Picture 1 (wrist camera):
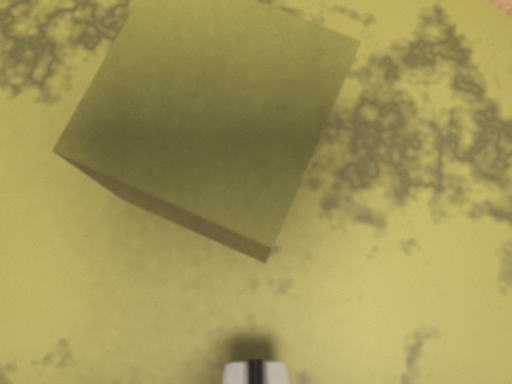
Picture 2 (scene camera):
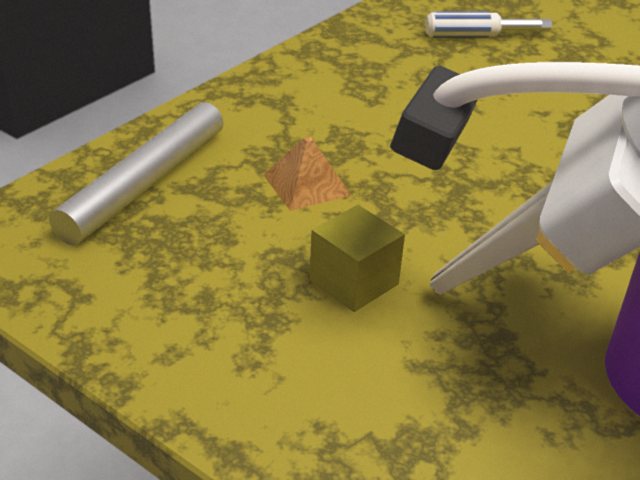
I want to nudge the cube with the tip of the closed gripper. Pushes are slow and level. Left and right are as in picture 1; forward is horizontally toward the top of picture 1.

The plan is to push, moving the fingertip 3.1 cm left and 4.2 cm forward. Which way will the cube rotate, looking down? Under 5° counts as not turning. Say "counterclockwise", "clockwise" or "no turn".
clockwise
